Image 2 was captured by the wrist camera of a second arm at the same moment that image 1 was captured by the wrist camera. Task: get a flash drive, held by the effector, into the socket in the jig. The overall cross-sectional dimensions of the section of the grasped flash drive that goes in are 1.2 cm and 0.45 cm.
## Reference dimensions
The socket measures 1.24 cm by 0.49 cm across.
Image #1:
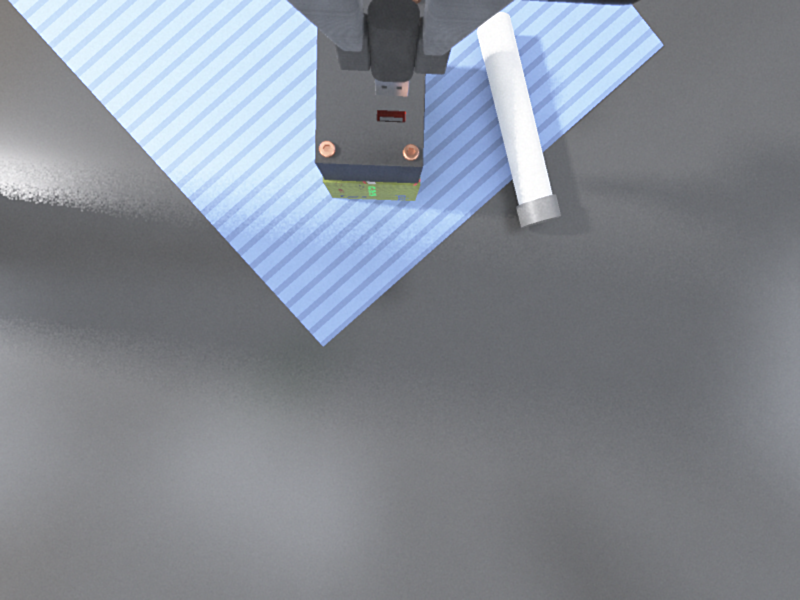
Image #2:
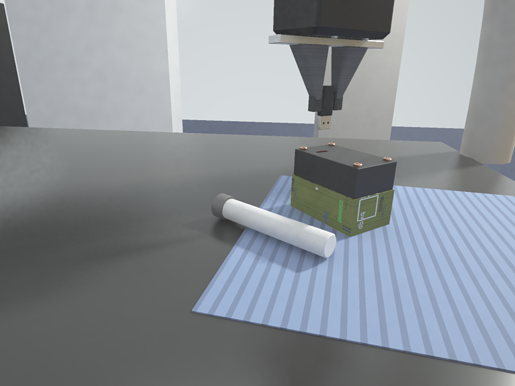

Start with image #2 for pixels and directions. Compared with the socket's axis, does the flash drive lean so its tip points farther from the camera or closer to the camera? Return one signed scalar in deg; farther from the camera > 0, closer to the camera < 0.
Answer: 0.0

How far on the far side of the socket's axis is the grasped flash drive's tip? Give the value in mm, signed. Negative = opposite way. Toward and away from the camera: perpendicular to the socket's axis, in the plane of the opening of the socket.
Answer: 0

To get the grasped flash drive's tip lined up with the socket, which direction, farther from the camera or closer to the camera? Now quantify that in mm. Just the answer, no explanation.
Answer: 0 mm

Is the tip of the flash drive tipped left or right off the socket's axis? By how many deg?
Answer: 0.1° right

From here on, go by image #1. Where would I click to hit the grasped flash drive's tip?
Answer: (391, 89)

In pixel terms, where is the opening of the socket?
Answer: (391, 116)

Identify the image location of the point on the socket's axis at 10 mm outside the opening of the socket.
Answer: (391, 104)

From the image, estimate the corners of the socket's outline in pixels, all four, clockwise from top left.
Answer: (376, 109), (405, 111), (405, 122), (376, 121)

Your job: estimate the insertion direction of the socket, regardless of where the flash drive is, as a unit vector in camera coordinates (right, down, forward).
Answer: [-0.04, -0.04, 1.00]

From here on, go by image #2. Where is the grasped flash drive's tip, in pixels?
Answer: (323, 129)

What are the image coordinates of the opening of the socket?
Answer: (321, 151)

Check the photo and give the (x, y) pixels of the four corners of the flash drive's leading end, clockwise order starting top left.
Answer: (316, 129), (326, 128), (330, 128), (320, 129)

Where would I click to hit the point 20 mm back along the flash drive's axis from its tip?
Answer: (325, 106)

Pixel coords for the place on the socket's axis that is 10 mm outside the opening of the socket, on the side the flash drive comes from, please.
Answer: (322, 140)

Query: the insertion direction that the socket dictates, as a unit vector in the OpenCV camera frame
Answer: [-0.02, 0.94, 0.33]

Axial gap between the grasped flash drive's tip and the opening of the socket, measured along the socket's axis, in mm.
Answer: 21 mm

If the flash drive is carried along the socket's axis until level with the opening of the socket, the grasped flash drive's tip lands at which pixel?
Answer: (321, 151)

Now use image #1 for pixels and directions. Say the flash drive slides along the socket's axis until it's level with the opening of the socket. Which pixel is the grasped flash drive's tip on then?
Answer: (391, 116)
